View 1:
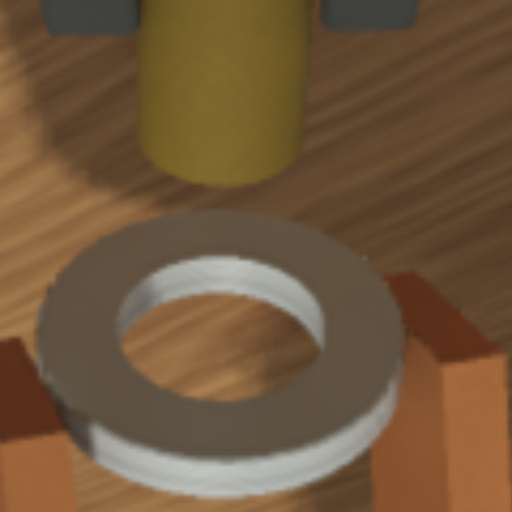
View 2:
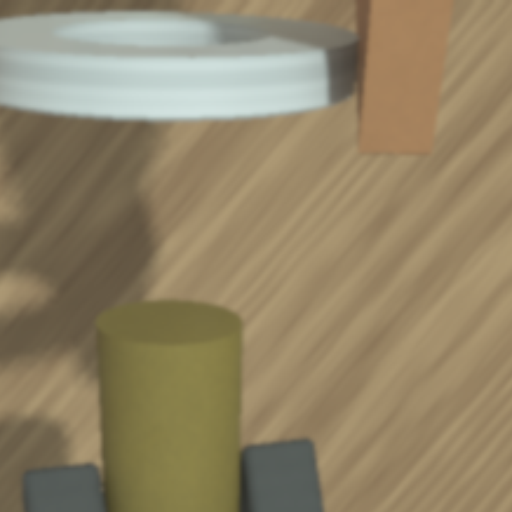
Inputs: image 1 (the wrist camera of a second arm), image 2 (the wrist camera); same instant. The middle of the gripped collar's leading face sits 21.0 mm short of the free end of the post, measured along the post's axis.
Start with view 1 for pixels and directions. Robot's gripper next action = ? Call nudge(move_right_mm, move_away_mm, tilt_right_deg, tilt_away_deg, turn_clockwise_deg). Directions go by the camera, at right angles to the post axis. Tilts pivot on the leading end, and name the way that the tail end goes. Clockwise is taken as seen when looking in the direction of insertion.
nudge(-0.6, 1.6, 0, 0, 0)
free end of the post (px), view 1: (221, 132)
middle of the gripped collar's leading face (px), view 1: (221, 326)
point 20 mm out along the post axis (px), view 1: (215, 306)
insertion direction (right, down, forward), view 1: [0.04, -0.79, -0.61]
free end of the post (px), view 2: (169, 321)
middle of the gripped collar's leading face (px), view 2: (163, 87)
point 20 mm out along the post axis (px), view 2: (166, 97)
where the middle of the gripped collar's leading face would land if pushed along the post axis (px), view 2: (166, 326)
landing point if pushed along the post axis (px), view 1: (227, 144)
